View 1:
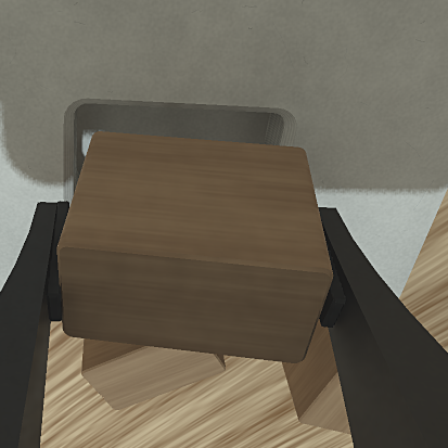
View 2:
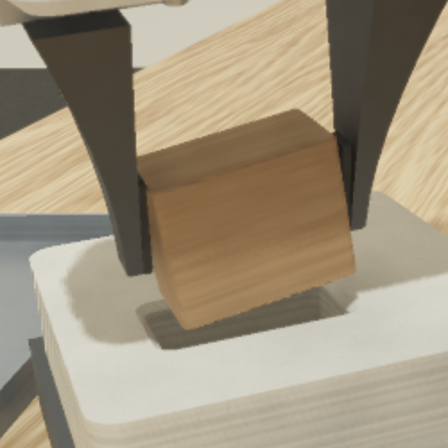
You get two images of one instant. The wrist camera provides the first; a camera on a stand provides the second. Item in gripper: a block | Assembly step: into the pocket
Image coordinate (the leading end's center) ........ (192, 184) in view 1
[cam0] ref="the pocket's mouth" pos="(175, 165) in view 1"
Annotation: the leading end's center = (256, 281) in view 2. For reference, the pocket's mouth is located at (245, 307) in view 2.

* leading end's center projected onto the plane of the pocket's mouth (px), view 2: (258, 306)
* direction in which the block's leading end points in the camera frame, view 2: [0.19, 0.86, 0.47]
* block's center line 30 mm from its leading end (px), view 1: (186, 290)
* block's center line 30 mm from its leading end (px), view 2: (232, 164)
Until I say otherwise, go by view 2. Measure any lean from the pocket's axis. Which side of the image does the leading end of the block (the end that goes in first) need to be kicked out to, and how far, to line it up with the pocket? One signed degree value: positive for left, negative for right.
5°
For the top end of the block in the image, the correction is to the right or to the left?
right
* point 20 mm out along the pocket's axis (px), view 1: (183, 219)
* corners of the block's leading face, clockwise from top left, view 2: (160, 289), (319, 237), (356, 273), (186, 331)
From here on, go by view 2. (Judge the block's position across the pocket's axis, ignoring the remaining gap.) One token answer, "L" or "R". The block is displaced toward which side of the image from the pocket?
R
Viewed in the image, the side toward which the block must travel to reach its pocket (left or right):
Left
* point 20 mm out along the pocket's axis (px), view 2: (236, 227)
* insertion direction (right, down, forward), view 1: [0.02, -0.55, 0.83]
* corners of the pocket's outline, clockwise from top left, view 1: (73, 106), (289, 117), (265, 218), (72, 208)
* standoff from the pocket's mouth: 6 mm
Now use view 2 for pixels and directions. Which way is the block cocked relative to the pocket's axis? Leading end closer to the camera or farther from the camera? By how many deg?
farther, 7°
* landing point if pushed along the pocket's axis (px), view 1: (189, 169)
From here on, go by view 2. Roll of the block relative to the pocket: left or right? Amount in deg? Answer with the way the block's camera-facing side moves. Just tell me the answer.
right, 2°
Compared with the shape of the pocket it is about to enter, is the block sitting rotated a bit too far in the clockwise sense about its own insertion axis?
No
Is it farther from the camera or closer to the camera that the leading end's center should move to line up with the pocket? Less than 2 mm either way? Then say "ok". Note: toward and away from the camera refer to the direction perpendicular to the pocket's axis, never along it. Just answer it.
ok
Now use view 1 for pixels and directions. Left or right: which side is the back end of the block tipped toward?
Left
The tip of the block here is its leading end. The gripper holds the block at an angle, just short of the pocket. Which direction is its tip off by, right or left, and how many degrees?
Right, 8 degrees
